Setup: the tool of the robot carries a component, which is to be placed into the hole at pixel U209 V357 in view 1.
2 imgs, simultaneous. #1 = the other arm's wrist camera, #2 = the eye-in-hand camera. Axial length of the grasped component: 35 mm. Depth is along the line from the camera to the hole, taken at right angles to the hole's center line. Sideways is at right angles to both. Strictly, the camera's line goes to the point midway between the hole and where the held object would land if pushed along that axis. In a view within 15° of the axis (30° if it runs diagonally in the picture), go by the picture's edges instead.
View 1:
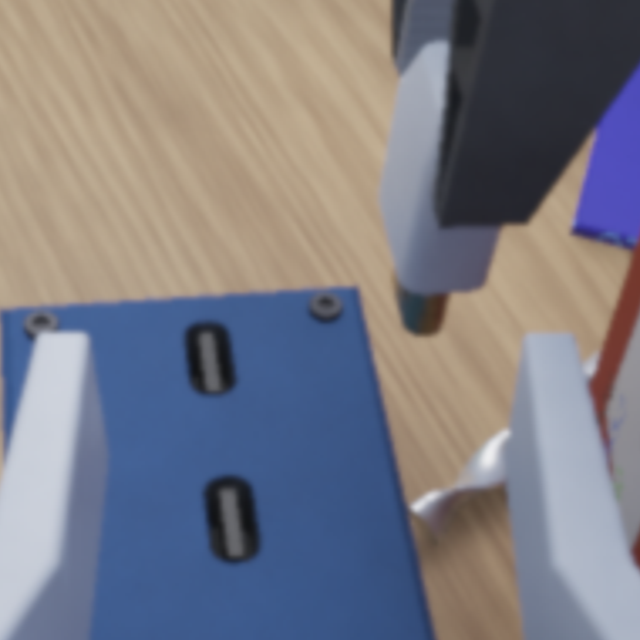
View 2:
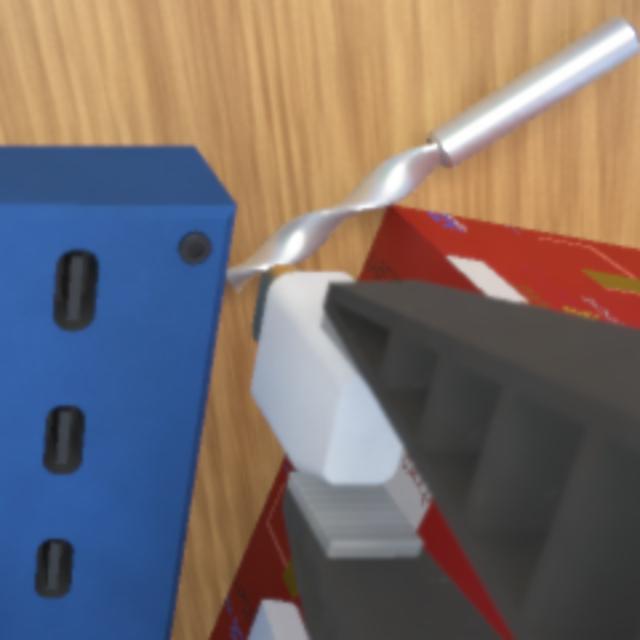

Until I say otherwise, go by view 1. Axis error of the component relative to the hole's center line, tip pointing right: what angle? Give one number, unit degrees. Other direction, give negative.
-2

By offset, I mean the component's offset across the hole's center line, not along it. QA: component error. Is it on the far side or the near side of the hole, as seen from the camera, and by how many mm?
Far side, 6.7 mm

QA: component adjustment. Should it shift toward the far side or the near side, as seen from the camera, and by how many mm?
Near side, 6.7 mm
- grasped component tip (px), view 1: (416, 302)
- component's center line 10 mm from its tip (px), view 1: (429, 246)
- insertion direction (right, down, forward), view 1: [-0.06, 0.59, 0.80]
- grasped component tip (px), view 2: (274, 304)
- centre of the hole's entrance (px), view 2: (75, 291)
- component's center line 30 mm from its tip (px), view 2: (353, 409)
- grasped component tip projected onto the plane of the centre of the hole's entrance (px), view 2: (262, 285)
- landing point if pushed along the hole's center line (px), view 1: (410, 337)
